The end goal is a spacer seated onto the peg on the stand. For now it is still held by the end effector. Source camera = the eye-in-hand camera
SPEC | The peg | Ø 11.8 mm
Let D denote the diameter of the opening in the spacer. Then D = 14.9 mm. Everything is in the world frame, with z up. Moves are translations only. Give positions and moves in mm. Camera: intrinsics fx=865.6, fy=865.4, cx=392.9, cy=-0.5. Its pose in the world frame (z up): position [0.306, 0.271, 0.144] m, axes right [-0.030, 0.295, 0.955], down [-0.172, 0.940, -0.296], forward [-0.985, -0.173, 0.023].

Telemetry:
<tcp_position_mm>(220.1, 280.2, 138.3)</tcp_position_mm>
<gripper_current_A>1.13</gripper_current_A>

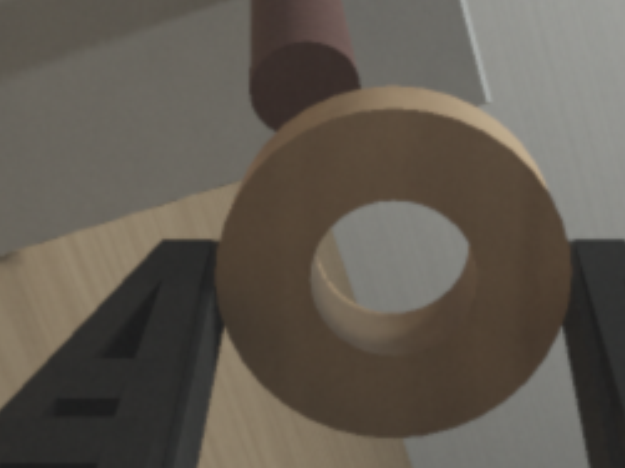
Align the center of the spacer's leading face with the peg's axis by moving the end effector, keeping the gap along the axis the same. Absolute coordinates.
(226.6, 270.9, 133.7)
